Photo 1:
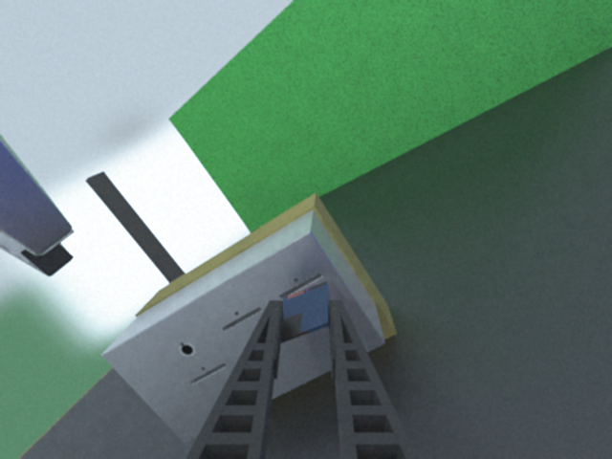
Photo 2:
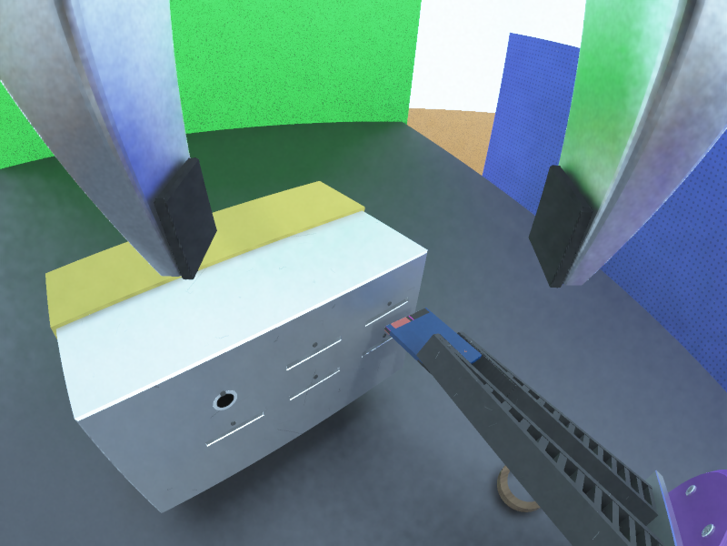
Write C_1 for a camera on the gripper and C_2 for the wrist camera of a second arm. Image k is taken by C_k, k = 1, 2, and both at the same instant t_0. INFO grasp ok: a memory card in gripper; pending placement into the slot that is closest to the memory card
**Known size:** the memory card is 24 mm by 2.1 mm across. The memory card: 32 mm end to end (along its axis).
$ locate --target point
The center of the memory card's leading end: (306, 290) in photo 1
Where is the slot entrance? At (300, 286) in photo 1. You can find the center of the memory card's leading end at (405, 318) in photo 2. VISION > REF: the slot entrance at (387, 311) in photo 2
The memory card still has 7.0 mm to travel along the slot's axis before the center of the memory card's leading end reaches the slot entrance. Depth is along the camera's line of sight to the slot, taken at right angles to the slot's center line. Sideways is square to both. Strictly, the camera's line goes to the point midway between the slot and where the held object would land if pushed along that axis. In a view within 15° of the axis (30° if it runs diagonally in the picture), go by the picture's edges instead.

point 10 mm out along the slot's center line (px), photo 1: (299, 296)
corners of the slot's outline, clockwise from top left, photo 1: (279, 295), (319, 272), (322, 276), (281, 299)
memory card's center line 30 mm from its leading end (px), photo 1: (301, 330)
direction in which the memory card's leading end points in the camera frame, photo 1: [0.04, -0.39, 0.92]
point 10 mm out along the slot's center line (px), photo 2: (405, 324)
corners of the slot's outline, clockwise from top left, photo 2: (366, 321), (408, 297), (407, 301), (365, 326)
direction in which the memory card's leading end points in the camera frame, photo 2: [-0.63, -0.53, 0.57]
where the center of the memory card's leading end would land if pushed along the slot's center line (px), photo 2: (393, 308)
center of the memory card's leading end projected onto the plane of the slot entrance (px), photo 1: (307, 284)
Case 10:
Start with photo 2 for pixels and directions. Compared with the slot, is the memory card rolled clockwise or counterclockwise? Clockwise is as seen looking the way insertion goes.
clockwise
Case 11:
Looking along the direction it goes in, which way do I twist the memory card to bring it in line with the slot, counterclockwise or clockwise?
Twist it 7° counterclockwise.
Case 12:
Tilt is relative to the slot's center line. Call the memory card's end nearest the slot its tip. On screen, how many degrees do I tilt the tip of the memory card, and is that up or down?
4°, down
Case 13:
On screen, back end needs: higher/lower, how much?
Higher, 4°
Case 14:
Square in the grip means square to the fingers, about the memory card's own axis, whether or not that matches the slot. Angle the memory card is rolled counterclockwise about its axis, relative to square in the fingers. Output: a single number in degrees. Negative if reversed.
26
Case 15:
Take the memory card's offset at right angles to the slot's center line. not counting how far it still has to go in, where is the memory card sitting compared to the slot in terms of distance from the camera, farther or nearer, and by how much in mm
farther, 2.8 mm
